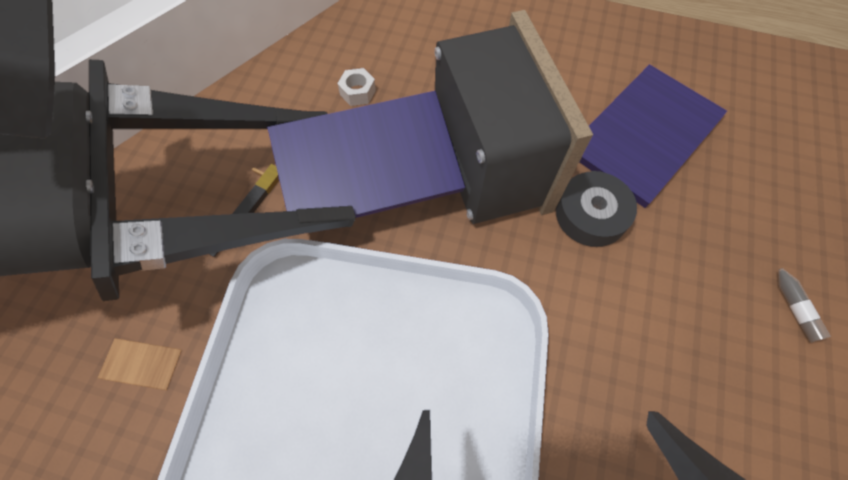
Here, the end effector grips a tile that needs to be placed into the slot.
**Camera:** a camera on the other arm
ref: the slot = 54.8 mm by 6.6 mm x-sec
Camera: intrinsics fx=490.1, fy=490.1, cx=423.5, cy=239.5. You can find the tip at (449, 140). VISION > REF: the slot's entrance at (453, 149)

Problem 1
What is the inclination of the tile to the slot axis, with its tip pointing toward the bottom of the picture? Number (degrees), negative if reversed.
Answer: 0

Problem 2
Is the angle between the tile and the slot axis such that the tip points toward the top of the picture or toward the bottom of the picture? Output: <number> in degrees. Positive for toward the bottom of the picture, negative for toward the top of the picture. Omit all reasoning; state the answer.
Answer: 0

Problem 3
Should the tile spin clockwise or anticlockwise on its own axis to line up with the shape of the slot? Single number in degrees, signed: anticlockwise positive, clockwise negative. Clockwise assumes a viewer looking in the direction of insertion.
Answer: 13

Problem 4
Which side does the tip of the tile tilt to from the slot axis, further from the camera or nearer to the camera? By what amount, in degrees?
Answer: 0°

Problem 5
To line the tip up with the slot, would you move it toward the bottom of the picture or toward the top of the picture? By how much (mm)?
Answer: 5.0 mm down

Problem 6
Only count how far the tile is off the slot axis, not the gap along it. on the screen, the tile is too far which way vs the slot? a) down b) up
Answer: b

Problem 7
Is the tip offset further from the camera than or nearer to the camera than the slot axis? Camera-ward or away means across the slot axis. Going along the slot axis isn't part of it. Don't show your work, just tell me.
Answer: Nearer

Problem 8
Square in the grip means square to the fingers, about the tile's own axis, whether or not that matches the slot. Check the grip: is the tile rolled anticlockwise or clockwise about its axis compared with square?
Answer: Clockwise
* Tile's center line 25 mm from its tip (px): (402, 151)
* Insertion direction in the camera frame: [0.96, -0.26, 0.13]
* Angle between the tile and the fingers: 21°
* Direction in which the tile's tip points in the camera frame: [0.96, -0.25, 0.12]
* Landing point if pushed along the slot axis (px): (454, 139)
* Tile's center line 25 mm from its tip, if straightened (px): (402, 151)
